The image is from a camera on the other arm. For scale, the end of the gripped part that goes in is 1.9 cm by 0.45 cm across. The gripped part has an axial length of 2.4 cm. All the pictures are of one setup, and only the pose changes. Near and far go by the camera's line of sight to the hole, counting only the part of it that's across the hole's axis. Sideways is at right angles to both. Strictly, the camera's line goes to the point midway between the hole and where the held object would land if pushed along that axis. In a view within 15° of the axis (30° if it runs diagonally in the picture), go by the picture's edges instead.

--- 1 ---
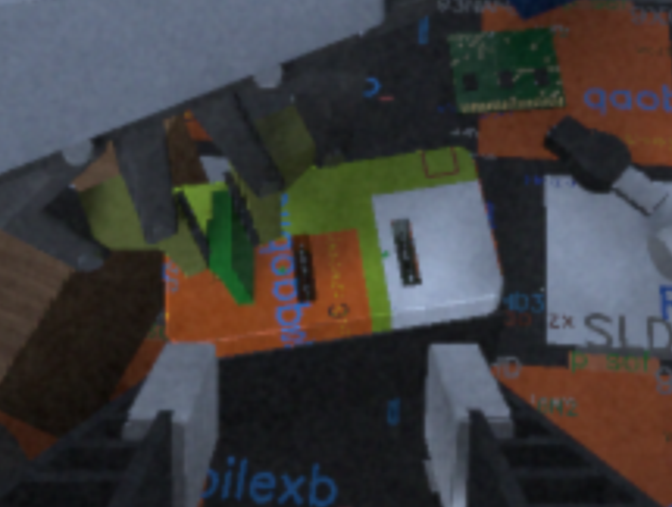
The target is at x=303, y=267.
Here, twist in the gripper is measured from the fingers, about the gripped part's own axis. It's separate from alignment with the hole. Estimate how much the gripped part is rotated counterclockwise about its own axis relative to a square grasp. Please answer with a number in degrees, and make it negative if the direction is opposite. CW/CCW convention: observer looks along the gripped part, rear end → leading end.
-22
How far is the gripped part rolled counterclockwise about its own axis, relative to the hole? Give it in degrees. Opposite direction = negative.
-4
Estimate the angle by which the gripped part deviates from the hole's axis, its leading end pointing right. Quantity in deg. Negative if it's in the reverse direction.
4
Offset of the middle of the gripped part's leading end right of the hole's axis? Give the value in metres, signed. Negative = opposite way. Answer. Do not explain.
-0.0141
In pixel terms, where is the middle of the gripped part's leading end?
x=246, y=271
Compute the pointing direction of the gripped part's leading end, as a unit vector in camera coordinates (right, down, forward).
[0.09, 0.45, 0.89]

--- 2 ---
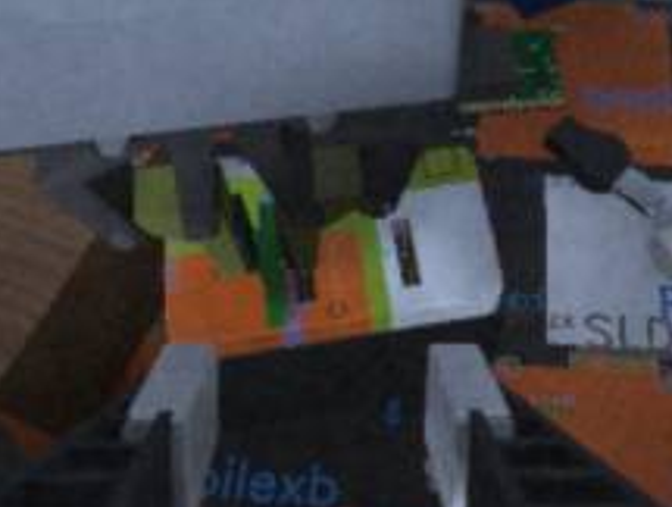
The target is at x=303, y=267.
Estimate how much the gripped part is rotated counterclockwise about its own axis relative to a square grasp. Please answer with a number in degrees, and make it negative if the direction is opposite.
0
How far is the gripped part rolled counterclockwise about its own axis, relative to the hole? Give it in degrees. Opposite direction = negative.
-2
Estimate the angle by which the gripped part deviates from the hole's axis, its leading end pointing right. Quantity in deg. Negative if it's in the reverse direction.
-7
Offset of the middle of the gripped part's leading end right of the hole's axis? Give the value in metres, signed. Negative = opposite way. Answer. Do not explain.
-0.0087
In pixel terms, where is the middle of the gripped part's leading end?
x=275, y=295
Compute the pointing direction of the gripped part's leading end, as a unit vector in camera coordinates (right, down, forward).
[-0.06, 0.61, 0.79]

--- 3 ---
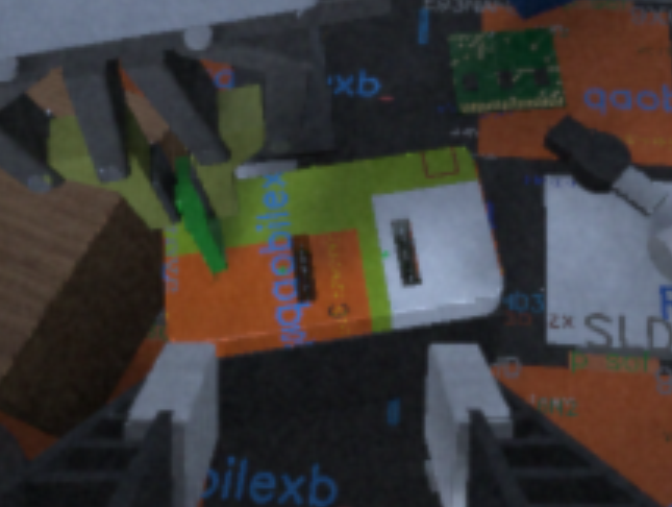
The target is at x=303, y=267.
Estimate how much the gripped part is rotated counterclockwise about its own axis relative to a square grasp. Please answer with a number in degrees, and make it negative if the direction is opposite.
5
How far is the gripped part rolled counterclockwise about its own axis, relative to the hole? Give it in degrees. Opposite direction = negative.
5
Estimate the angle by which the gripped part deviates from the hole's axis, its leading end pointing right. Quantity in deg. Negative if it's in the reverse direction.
1
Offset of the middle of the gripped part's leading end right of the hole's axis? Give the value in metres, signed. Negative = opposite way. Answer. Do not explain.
-0.0190
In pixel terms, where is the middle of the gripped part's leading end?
x=215, y=241
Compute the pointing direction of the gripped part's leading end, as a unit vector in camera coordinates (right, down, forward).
[0.06, 0.51, 0.86]

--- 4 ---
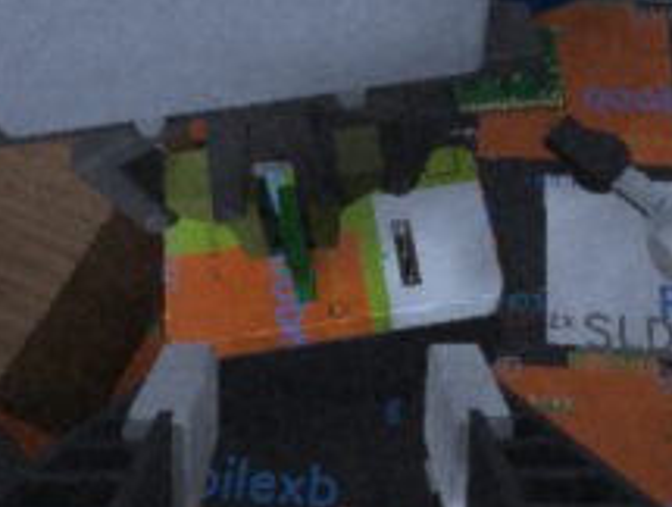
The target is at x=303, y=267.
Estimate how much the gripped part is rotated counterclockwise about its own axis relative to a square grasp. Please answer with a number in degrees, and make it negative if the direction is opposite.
0
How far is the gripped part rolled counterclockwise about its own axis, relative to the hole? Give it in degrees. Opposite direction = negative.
0
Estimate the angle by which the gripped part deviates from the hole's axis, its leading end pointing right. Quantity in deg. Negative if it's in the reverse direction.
0
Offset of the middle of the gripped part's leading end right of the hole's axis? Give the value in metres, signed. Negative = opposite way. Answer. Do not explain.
0.0000
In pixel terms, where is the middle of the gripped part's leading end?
x=303, y=267
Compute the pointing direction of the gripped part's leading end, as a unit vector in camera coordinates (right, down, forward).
[0.02, 0.46, 0.89]

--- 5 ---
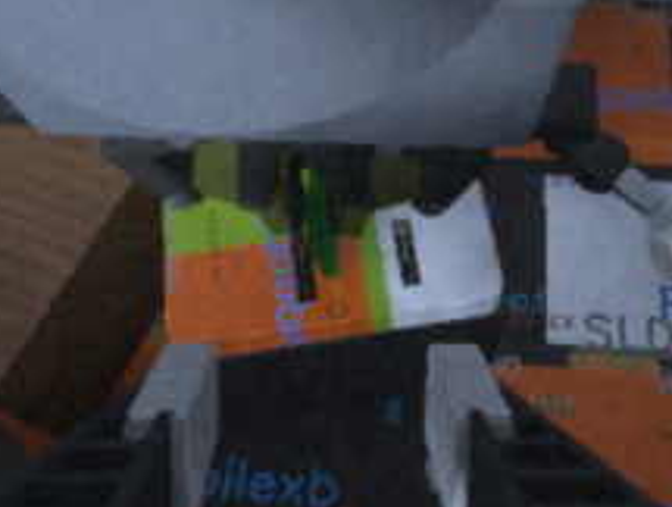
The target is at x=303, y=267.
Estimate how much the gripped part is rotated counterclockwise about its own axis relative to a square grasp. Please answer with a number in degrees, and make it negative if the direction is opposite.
3
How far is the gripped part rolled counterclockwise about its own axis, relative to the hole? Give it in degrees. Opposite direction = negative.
-8
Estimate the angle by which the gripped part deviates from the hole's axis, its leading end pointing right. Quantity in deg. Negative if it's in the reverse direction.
4
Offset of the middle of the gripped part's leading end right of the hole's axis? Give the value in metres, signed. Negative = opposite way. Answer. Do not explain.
0.0083
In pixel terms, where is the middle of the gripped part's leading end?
x=331, y=242
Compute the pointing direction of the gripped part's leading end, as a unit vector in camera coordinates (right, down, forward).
[0.06, 0.36, 0.93]

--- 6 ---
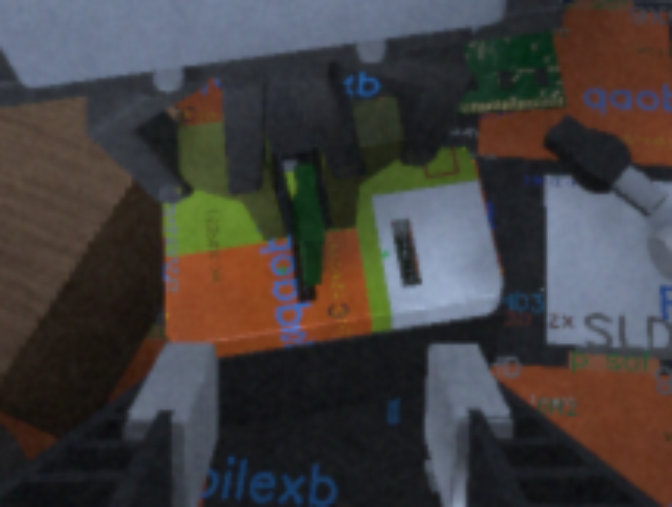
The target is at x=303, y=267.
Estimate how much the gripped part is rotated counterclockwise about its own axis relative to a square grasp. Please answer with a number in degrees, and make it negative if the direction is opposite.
0
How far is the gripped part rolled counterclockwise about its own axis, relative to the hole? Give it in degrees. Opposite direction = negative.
0
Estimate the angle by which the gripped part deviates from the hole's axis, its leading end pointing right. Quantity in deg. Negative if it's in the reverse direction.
-6
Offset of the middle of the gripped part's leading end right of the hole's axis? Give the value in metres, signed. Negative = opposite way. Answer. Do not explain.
0.0024
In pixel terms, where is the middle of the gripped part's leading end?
x=309, y=252
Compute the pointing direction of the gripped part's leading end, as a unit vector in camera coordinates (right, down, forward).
[-0.08, 0.49, 0.87]

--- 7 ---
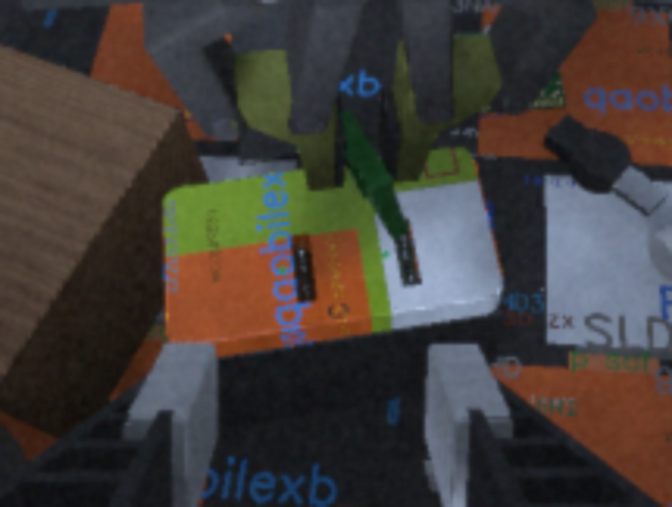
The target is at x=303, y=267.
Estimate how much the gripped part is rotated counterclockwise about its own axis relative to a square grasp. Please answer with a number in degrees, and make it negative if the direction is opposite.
18
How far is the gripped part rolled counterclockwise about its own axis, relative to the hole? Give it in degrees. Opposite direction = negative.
18
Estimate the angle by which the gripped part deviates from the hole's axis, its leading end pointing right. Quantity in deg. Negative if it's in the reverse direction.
9
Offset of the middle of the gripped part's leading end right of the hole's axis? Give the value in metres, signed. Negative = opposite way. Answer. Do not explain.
0.0213
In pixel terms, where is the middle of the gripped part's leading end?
x=382, y=205
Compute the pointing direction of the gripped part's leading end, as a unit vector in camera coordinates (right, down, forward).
[0.18, 0.43, 0.88]
